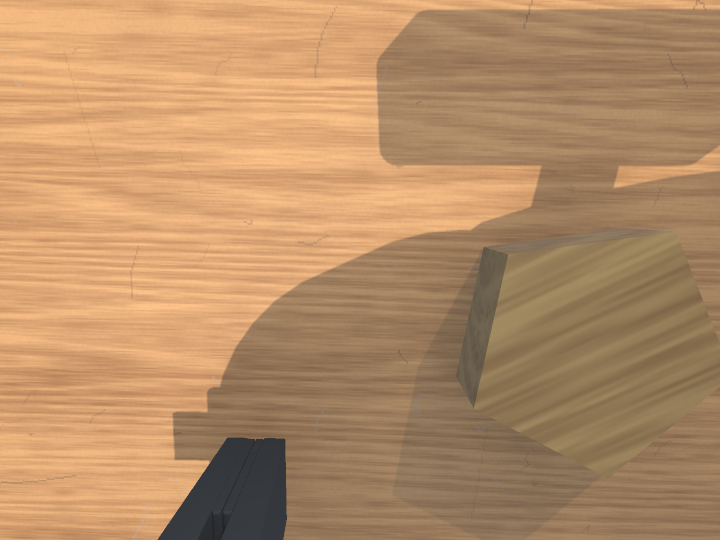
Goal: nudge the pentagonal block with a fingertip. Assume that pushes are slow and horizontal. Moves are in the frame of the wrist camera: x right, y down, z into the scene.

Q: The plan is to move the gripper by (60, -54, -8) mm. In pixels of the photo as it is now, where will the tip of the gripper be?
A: (502, 269)

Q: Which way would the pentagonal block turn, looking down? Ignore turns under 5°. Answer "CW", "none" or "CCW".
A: CW

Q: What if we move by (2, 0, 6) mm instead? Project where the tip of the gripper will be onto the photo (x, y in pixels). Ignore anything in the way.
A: (269, 468)

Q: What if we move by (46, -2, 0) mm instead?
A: (437, 471)
